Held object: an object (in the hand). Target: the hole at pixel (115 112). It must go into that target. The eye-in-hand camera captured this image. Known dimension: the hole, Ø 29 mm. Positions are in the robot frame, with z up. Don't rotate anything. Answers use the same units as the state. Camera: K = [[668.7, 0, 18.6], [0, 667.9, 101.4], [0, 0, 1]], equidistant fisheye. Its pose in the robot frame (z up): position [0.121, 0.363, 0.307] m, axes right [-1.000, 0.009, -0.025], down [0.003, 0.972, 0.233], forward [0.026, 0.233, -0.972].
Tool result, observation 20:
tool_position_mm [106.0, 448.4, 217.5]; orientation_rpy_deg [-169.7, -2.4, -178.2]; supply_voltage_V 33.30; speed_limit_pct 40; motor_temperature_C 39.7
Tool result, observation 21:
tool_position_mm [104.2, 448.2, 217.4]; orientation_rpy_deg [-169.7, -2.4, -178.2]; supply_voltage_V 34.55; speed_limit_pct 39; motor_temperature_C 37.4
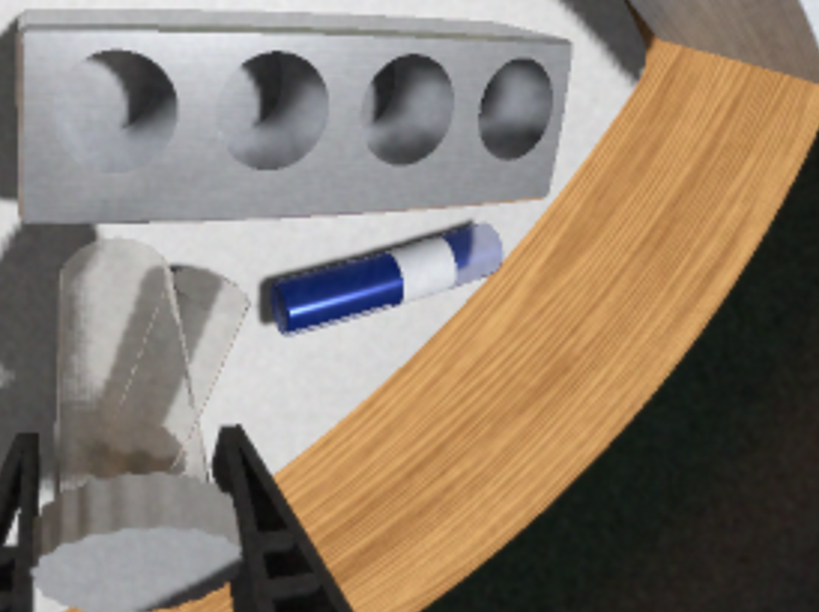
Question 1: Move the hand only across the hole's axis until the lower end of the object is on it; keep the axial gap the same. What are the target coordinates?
[104.3, 410.9, 217.4]
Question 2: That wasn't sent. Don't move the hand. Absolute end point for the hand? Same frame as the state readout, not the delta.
[104.2, 448.2, 217.4]
